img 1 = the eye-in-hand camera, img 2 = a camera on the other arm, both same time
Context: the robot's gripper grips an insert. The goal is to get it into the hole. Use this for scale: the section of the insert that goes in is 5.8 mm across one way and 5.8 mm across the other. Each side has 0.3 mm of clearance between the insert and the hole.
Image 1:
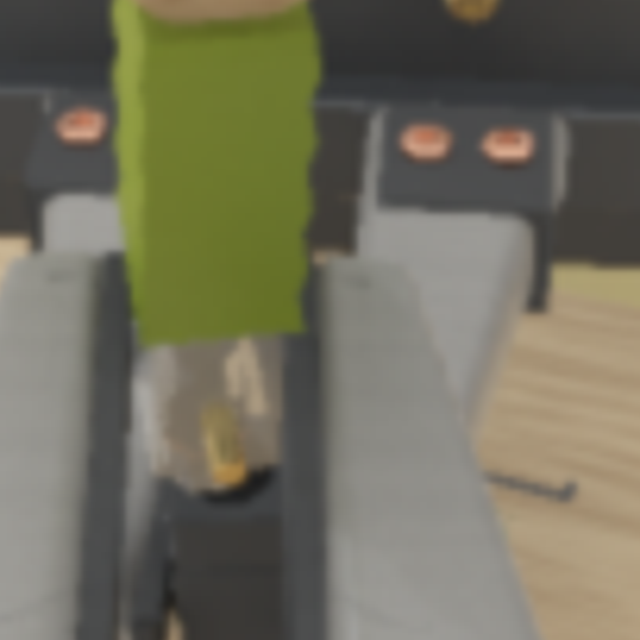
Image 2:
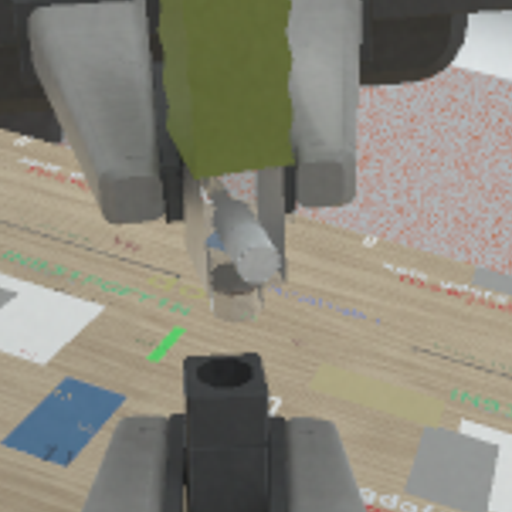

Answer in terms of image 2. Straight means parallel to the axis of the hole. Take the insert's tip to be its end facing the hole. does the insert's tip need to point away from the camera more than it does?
no
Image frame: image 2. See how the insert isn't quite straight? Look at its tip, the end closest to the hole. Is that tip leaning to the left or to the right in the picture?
Right
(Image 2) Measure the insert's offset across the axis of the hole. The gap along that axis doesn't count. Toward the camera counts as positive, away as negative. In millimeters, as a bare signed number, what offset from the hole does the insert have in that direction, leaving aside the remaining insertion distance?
-3.5
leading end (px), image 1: (203, 458)
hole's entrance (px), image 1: (229, 467)
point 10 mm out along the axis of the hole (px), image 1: (225, 389)
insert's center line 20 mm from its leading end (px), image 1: (207, 266)
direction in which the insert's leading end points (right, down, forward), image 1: [-0.03, 0.77, 0.64]
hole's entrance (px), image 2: (225, 372)
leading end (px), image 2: (236, 309)
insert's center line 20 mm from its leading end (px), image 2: (228, 148)
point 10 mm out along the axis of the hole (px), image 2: (224, 294)
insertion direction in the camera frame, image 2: [-0.01, 0.91, 0.42]
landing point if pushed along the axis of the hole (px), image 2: (237, 357)
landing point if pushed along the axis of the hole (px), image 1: (206, 506)
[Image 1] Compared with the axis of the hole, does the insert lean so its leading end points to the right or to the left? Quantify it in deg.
left, 3 degrees
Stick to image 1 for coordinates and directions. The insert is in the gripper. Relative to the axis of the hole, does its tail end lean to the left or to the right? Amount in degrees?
right, 3 degrees
